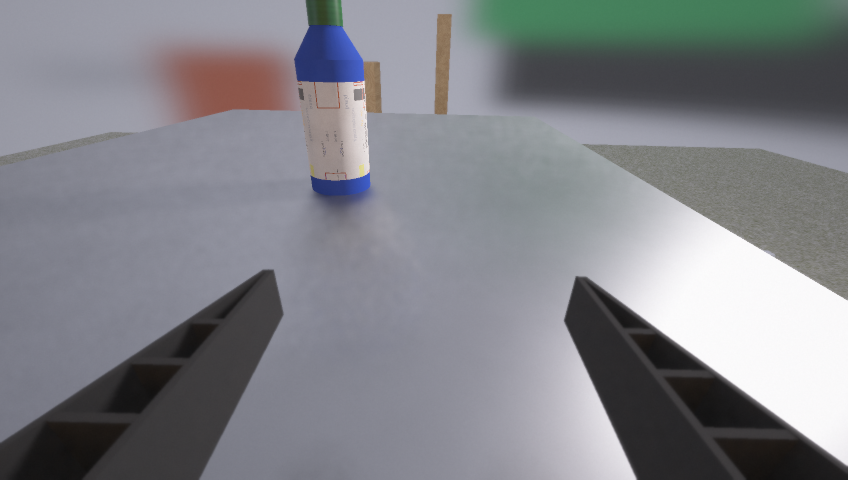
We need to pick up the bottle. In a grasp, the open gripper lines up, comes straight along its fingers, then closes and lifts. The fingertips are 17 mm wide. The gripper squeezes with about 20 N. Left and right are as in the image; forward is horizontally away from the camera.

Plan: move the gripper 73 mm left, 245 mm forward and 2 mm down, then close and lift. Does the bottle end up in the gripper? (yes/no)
yes
